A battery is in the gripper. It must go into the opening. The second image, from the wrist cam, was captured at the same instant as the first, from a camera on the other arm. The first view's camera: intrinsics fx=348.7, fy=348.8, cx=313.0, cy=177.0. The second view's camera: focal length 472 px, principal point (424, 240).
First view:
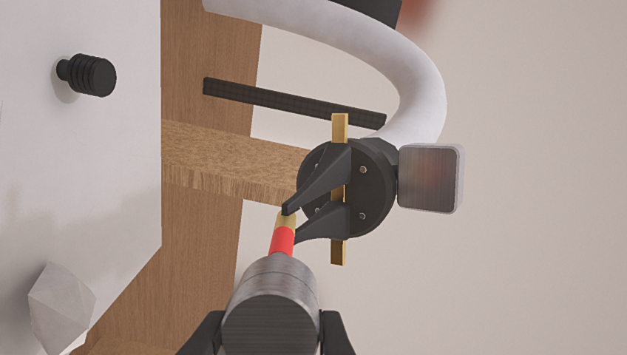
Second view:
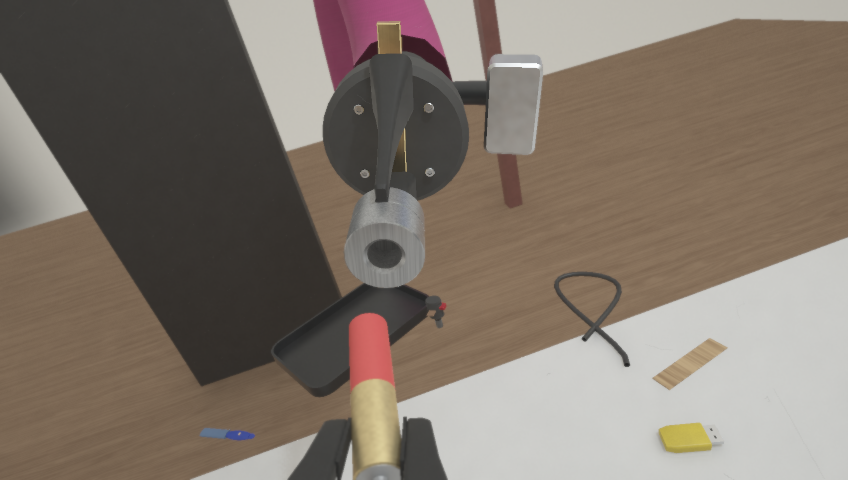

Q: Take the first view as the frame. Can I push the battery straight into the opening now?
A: Not yet. Tilt the battery's back end 8° to the far side, pivoting on its leading end. Move the battery 2.2 mm right and 3.3 mm to the near side. Then push it straight in.
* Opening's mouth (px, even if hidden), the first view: (278, 291)
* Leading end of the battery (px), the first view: (279, 262)
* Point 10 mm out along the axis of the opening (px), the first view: (281, 277)
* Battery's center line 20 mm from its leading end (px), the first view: (283, 238)
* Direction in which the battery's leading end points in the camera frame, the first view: [0.00, 0.32, -0.95]
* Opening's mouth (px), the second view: (384, 256)
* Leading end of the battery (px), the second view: (368, 326)
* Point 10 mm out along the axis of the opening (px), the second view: (382, 275)
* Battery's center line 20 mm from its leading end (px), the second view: (372, 384)
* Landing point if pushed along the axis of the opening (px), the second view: (376, 264)
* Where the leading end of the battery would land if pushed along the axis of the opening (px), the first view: (270, 299)
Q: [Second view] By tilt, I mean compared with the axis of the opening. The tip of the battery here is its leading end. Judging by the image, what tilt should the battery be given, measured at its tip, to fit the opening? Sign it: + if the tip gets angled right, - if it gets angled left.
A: 8°
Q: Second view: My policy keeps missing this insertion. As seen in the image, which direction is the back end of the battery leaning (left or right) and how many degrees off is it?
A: Right, 8 degrees
